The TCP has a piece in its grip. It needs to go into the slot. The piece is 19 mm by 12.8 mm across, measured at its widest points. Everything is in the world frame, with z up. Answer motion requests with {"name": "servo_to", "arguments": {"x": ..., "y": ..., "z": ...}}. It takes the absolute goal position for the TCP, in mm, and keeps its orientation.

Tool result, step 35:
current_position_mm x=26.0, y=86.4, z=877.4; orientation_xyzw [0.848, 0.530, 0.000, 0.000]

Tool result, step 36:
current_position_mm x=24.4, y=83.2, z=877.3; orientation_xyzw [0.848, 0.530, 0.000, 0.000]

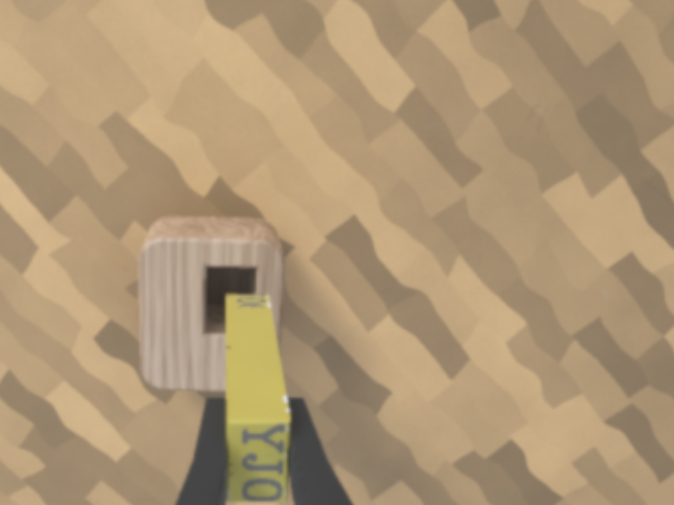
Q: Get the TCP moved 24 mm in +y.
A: {"name": "servo_to", "arguments": {"x": 24.4, "y": 107.2, "z": 877.3}}
